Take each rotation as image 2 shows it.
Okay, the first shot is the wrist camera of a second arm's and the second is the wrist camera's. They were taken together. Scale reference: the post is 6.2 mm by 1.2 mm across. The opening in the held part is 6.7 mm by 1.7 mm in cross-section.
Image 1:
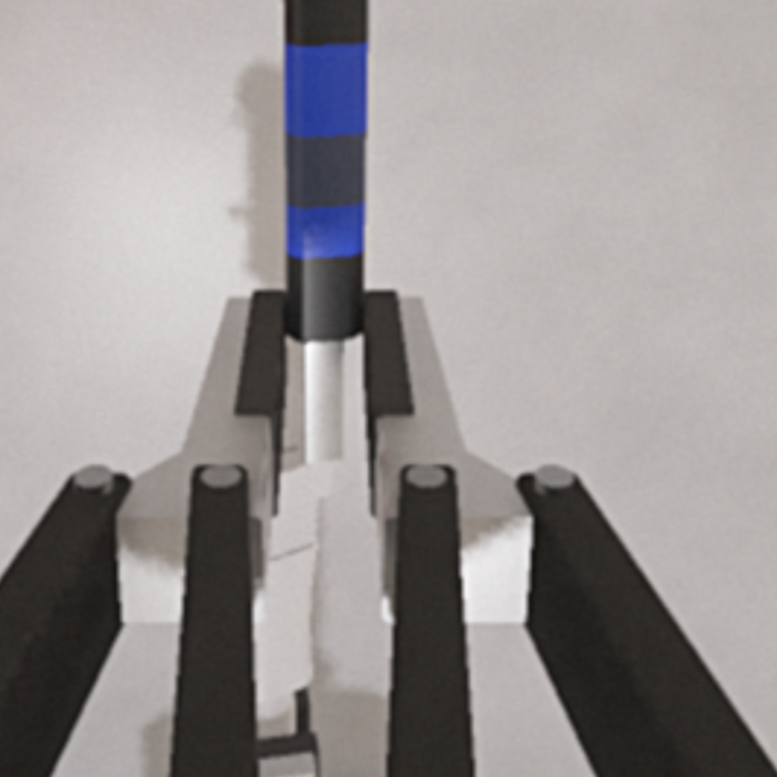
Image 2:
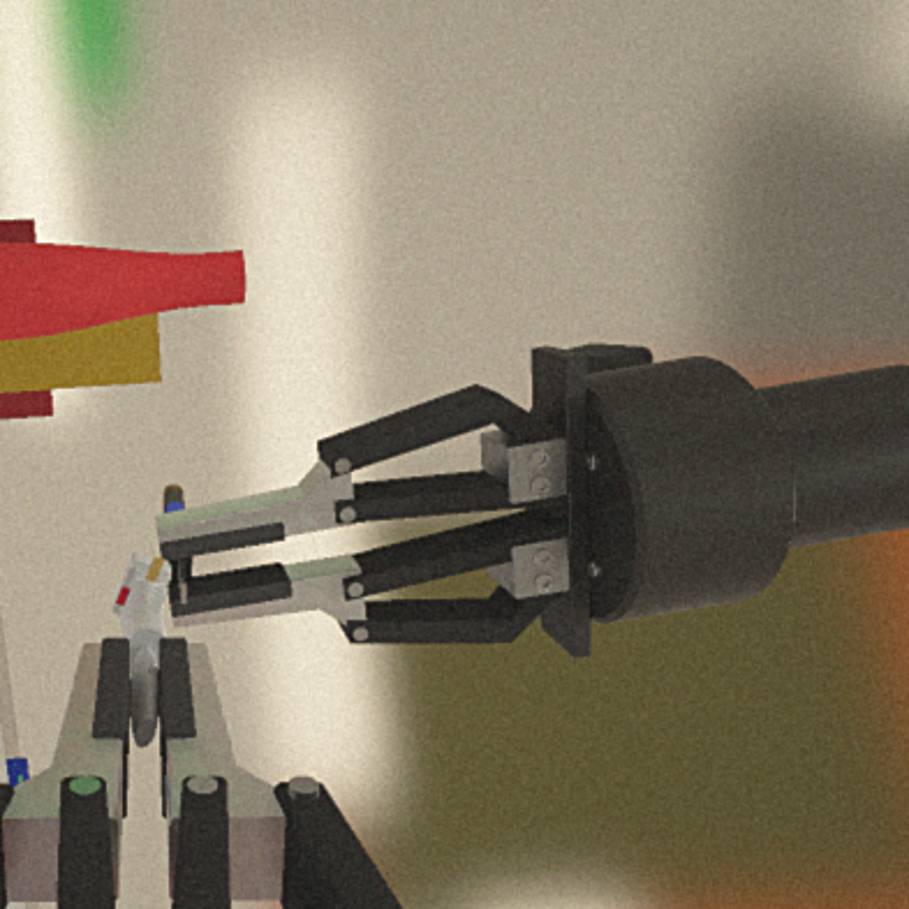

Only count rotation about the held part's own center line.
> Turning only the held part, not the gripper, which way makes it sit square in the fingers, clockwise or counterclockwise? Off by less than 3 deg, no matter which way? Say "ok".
counterclockwise
